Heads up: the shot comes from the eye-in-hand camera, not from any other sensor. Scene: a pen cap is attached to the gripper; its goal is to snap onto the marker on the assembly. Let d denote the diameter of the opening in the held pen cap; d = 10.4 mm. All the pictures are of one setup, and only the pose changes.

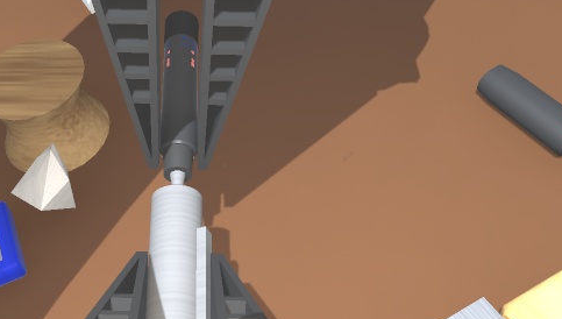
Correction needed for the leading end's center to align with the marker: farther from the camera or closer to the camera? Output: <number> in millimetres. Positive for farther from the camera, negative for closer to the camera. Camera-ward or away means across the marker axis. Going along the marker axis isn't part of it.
0
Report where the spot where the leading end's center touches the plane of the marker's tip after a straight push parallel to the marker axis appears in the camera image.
(177, 189)

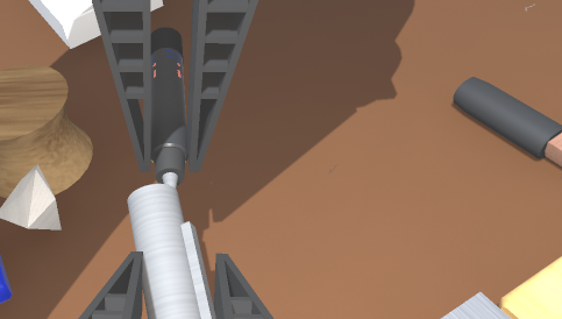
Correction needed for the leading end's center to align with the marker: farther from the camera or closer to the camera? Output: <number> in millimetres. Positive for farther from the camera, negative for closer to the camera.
0
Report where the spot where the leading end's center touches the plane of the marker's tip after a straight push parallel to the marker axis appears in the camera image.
(152, 192)

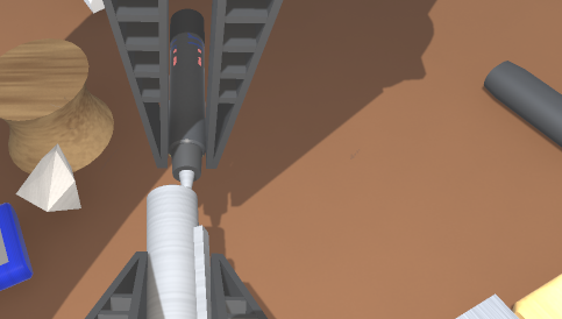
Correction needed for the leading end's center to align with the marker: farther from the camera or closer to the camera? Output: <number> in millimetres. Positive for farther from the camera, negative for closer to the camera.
-2
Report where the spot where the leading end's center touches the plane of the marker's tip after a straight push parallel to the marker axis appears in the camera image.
(172, 192)
